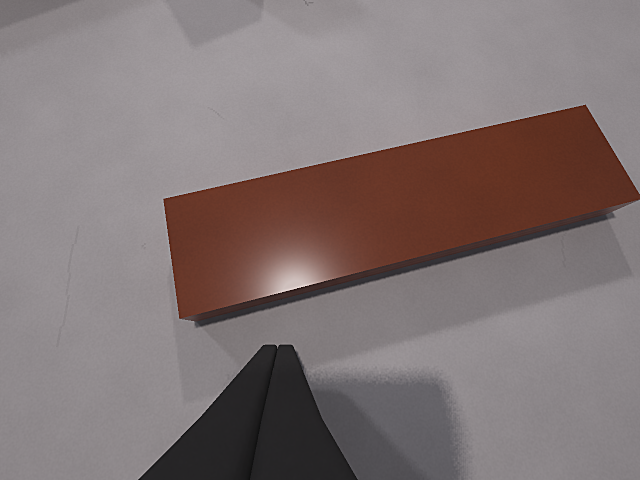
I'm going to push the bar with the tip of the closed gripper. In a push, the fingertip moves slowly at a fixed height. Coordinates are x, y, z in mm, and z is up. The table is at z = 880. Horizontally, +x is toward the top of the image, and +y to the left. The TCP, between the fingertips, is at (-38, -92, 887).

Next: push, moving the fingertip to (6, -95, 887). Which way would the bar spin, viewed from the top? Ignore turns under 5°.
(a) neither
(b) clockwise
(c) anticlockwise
b

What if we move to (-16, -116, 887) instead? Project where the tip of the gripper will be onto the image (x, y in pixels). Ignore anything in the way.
(357, 285)
